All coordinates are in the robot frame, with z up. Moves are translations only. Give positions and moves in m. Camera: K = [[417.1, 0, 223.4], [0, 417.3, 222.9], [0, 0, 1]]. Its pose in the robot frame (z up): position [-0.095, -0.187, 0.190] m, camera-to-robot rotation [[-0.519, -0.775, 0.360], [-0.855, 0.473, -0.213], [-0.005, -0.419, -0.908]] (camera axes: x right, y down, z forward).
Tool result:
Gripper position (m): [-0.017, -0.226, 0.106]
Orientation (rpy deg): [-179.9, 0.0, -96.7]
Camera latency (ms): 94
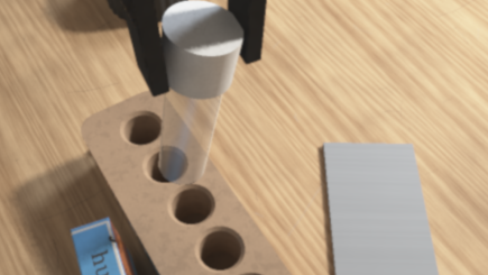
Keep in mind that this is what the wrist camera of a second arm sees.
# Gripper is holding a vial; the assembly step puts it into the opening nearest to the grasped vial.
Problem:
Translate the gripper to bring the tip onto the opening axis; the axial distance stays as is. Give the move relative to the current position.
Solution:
[-0.002, 0.000, 0.000]
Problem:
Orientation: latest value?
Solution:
[-179.9, 0.0, -96.7]
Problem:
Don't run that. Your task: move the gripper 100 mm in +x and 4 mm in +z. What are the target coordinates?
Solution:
[0.083, -0.226, 0.110]
